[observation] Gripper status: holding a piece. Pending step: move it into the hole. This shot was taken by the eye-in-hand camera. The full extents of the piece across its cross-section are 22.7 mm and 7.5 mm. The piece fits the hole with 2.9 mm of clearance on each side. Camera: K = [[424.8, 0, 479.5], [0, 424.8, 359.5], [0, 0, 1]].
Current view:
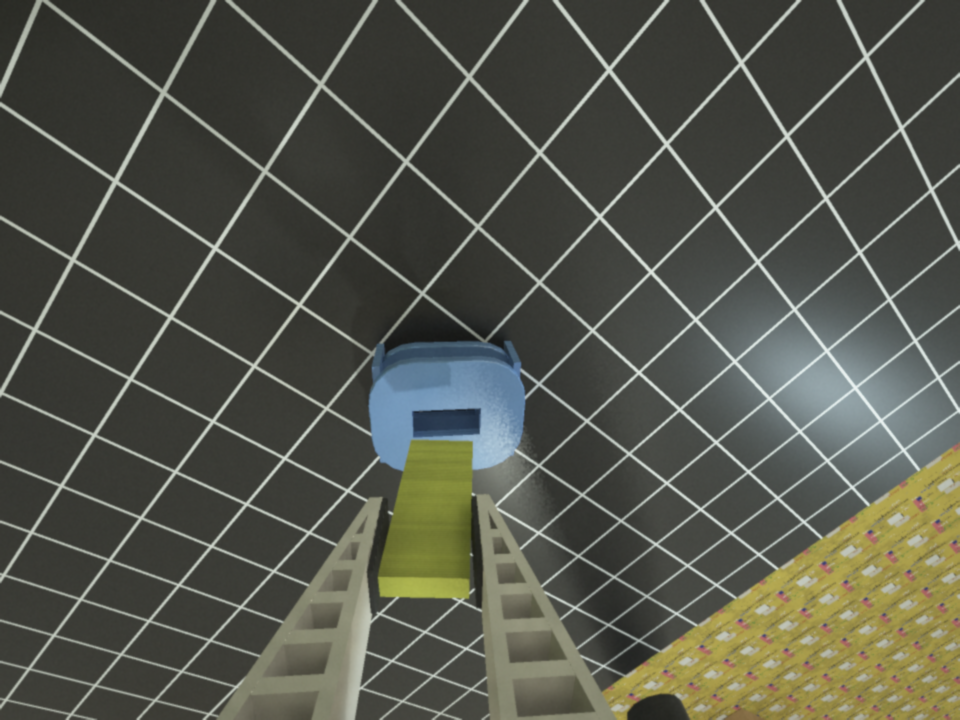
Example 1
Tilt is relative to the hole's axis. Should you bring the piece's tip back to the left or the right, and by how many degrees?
The left, 7°
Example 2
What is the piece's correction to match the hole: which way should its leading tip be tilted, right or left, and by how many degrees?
Left, 7 degrees
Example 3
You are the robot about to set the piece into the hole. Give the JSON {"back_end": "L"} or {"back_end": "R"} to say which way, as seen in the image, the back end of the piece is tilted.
{"back_end": "L"}
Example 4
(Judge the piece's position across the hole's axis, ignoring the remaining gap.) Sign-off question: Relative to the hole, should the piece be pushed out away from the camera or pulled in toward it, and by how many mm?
Out away from the camera, 4.1 mm
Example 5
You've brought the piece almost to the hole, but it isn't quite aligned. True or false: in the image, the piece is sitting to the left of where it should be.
True
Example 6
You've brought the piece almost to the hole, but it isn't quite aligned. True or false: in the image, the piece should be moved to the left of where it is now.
False
